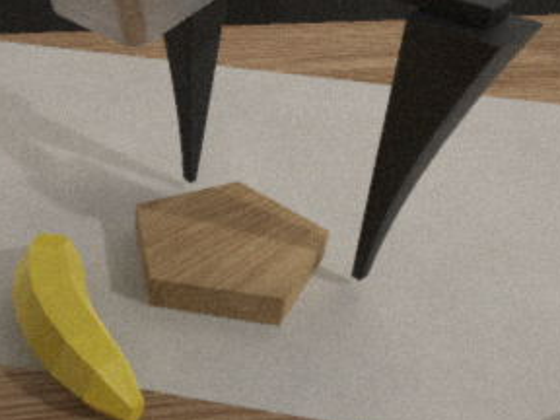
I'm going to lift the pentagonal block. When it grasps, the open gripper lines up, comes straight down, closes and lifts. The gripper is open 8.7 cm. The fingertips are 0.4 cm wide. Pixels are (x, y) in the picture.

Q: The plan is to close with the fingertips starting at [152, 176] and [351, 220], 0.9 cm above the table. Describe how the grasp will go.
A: It slips out as the fingers close.
